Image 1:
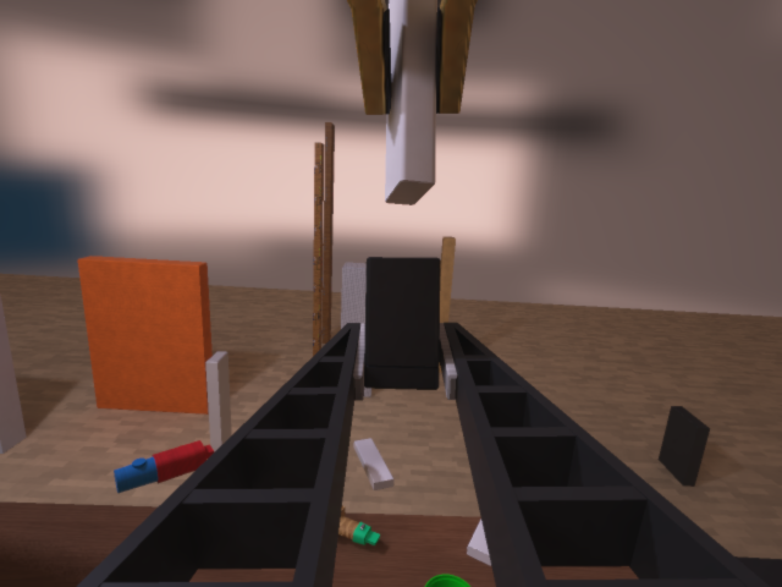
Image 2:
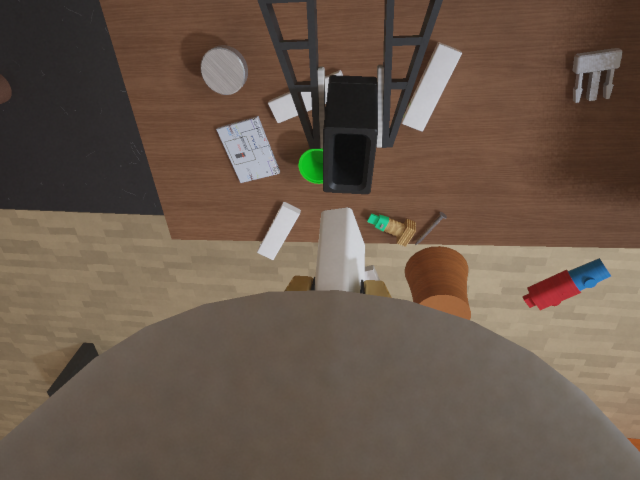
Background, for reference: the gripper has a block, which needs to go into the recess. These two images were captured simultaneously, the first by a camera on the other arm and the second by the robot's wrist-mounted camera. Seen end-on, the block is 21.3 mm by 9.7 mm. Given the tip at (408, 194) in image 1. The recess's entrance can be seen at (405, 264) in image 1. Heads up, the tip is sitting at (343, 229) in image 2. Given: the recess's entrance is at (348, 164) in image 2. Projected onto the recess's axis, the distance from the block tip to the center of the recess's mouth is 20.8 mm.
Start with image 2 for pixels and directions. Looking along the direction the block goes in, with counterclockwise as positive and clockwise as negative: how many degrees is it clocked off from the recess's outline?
16°
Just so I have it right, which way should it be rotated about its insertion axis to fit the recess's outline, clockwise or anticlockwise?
Clockwise
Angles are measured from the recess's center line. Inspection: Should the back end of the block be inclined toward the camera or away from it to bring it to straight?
The back end should be inclined 2° toward the camera.
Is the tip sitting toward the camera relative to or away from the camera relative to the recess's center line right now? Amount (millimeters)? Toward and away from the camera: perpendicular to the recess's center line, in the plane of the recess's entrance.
9.2 mm away
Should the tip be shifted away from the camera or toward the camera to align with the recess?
toward
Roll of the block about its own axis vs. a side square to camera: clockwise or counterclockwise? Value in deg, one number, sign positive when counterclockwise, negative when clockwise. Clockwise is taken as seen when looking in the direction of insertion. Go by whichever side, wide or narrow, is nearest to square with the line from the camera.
16
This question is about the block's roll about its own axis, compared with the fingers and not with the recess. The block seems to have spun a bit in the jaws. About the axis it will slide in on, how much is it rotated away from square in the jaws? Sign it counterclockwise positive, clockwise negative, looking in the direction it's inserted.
16°
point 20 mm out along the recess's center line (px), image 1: (406, 187)
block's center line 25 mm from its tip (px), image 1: (409, 108)
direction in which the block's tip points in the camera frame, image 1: [-0.02, 1.00, -0.08]
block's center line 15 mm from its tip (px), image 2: (341, 269)
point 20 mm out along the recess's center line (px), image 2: (346, 208)
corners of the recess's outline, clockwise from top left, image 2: (333, 136), (367, 138), (361, 188), (332, 187)
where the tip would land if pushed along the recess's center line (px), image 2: (346, 183)
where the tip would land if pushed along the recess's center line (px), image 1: (407, 267)
